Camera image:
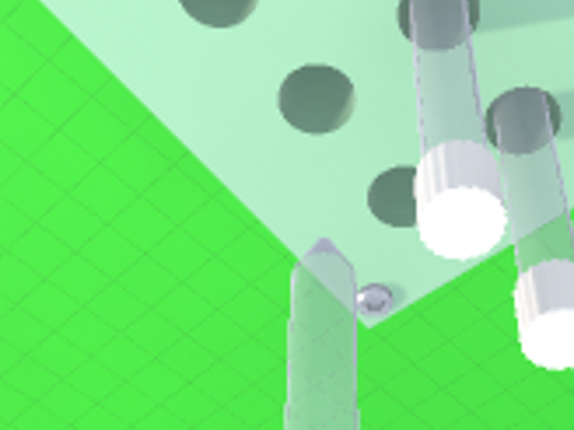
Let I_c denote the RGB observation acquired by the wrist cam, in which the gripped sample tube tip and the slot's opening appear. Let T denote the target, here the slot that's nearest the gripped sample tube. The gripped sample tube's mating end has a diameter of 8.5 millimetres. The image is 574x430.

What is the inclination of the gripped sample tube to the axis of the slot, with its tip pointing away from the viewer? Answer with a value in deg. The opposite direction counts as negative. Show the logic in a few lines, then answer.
If it were straight, the gripped sample tube would be seen about 37° from end-on
It's seen about 37° from end-on
Its back end leans 37 - 37 = 0°
So: 0
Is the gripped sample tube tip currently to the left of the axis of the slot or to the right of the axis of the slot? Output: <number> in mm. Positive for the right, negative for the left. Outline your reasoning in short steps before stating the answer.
Tip at x=324, y=243, slot at x=317, y=99
Gap along the axis ≈ 37.2 mm
Pushed straight in, it lands at x=325, y=99
Its miss has a component of 8.9 px to the right
Scale that way ≈ 6.42 px/mm
Offset = 8.9 / 6.42 = 1.4 mm
So: 1.4
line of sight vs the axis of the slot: 30 deg
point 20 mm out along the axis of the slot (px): x=315, y=172
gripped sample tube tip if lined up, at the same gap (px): x=313, y=244
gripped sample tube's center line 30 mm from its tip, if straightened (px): x=322, y=394
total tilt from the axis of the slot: 0 deg
